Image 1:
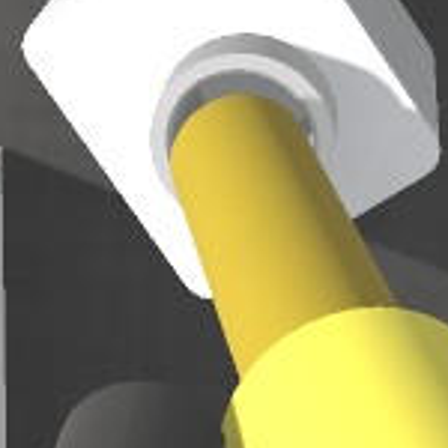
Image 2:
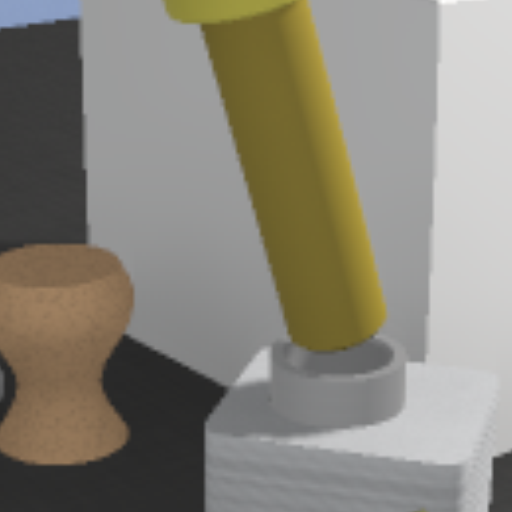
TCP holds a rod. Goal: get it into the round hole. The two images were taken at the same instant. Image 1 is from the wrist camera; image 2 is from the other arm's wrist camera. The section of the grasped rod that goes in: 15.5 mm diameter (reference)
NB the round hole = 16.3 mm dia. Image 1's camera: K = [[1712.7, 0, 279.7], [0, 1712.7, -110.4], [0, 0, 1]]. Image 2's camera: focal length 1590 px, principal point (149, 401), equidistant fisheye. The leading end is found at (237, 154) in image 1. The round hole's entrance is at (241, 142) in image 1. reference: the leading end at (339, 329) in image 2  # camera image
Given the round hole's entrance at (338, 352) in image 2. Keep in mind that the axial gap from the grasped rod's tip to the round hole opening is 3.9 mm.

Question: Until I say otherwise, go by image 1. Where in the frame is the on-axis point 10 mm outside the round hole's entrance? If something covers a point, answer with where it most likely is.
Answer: (233, 174)
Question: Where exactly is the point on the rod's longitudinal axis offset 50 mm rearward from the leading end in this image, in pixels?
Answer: (344, 399)
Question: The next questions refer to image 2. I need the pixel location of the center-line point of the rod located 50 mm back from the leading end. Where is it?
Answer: (257, 26)
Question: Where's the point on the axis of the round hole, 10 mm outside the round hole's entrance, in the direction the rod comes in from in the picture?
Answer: (339, 292)
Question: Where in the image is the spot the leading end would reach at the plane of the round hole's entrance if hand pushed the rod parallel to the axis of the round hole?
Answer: (338, 352)
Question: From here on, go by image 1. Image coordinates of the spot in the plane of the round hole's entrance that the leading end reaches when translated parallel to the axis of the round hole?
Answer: (240, 142)
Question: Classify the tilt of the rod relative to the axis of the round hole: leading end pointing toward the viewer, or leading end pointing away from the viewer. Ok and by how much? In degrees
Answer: 0°
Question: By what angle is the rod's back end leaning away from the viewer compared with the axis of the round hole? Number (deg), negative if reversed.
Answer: 0
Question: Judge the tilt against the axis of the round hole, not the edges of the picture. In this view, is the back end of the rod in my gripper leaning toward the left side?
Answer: No
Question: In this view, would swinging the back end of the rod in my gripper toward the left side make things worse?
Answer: No
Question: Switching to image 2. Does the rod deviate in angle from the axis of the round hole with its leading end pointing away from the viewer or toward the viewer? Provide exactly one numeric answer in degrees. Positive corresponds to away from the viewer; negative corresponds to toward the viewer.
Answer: 8
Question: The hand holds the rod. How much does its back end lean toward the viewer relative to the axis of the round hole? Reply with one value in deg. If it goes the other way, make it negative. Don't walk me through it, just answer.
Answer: 8
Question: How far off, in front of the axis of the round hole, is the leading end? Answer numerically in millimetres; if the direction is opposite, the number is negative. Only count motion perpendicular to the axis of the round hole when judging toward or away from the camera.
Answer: -0.1
